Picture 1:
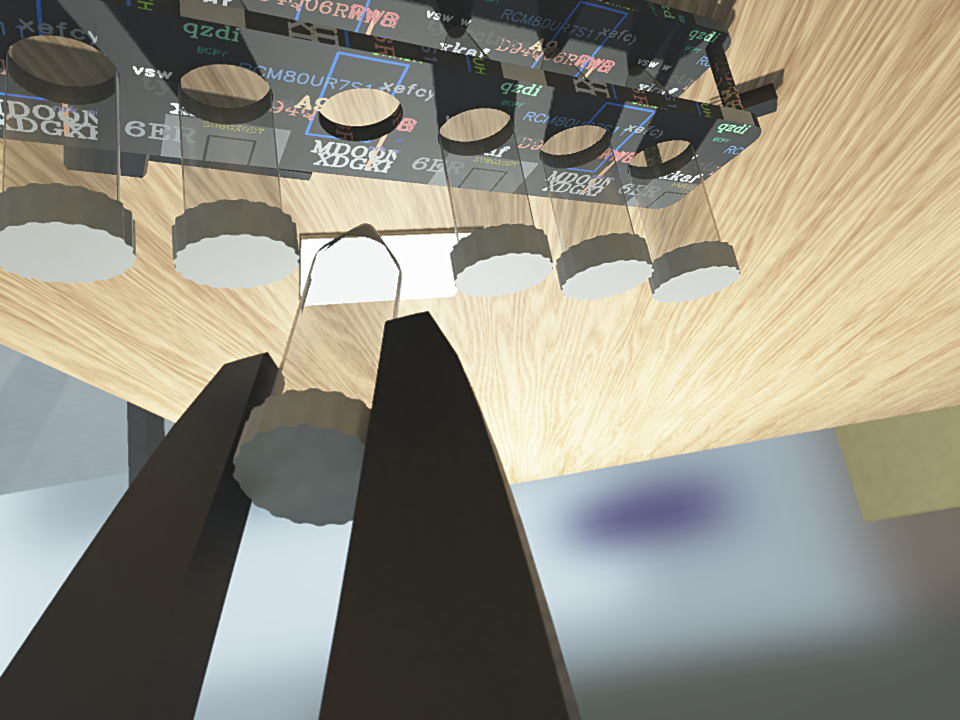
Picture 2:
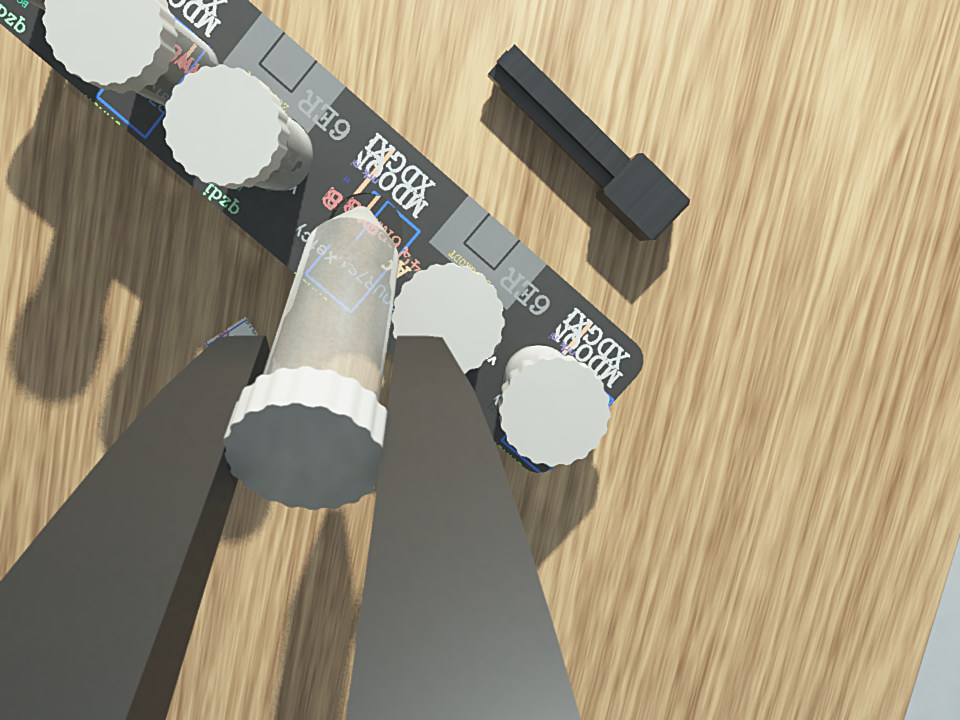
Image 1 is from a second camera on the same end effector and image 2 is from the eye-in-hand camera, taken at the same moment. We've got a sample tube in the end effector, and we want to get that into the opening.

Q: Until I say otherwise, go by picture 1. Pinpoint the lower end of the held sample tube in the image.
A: (366, 232)

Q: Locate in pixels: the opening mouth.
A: (361, 116)

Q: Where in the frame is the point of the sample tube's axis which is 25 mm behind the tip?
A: (352, 297)

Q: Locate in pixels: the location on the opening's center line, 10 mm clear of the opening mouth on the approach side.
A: (366, 152)

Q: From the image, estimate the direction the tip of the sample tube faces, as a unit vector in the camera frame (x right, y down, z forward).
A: [0.00, -0.65, 0.76]

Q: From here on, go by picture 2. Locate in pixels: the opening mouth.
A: (365, 231)

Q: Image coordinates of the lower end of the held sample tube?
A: (361, 215)

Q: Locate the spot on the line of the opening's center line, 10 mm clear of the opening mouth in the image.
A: (359, 229)

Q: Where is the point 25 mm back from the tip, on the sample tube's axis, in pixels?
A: (347, 279)

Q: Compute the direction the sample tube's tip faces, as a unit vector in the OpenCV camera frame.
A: [0.00, -0.65, 0.76]

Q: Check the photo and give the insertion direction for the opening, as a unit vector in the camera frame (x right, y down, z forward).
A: [0.00, -0.13, 0.99]

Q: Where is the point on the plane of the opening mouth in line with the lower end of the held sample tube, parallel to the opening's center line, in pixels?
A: (378, 221)

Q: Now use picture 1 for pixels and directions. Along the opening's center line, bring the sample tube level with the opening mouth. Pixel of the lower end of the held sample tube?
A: (351, 126)

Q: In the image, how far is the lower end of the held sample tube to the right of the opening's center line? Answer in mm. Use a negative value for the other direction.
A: -2.5

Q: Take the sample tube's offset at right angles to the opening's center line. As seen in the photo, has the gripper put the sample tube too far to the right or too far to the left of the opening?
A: It has put it too far to the left.

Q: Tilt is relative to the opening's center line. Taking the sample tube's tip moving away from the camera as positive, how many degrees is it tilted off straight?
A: 31°

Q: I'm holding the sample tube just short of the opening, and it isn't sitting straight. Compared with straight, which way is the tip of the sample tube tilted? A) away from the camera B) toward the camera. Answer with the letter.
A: A

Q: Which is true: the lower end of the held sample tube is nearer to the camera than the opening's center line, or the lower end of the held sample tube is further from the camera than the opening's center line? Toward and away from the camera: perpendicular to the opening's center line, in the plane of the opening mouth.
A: Further

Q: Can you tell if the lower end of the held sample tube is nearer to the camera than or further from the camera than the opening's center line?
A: Further

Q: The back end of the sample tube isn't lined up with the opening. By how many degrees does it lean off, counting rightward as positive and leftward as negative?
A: -10°

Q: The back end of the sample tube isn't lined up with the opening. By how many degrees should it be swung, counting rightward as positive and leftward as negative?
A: +10°
